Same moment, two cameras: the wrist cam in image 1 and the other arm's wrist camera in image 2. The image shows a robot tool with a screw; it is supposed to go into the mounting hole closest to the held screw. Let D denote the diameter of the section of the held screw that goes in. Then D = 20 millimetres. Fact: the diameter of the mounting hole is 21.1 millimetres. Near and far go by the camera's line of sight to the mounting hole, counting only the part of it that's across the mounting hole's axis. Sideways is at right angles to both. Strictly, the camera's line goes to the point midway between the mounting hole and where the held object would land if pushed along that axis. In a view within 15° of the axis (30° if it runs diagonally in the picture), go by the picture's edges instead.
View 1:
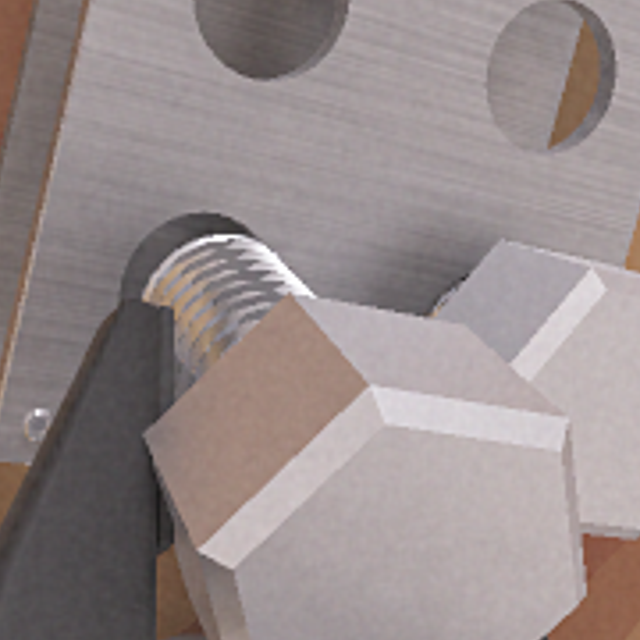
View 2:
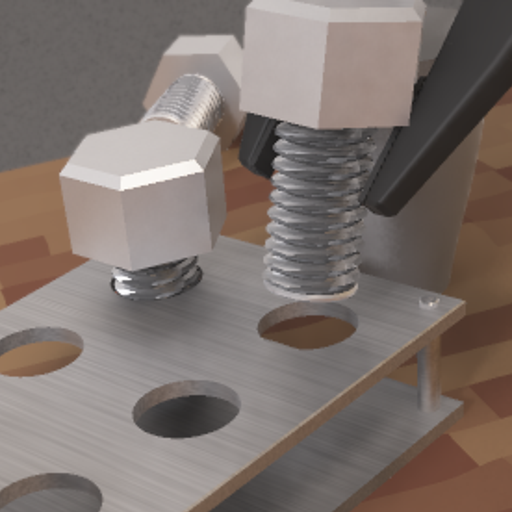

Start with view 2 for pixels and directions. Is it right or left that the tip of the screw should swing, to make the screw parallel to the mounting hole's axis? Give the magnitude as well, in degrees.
right, 9 deg
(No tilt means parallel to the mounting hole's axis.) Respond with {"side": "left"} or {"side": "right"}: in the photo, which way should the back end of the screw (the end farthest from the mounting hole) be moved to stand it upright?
{"side": "left"}
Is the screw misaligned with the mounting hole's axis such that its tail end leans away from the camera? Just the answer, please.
yes
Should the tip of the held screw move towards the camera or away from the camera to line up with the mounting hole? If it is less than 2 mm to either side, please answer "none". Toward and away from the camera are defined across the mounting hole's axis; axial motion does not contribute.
none
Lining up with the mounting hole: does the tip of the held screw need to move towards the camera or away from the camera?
away
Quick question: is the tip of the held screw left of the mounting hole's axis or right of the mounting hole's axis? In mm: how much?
right, 0.9 mm
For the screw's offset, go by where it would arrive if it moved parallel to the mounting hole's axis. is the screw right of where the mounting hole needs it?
yes
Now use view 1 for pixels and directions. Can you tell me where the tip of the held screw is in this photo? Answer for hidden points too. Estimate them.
[216, 308]
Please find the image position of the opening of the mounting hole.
[199, 294]
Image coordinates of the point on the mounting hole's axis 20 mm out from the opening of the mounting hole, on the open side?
[263, 333]
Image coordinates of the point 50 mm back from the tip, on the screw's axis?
[386, 549]
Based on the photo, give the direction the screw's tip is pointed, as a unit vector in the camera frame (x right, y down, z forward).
[-0.26, -0.37, 0.89]
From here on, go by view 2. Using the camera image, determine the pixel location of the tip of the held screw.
[310, 286]
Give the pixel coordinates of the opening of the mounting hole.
[307, 324]
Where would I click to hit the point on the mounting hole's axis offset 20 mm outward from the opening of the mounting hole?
[302, 234]
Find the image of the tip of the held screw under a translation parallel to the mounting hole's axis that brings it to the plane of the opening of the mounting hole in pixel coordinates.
[312, 326]
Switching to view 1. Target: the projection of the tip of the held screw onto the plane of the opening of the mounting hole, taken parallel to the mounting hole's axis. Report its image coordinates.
[190, 292]
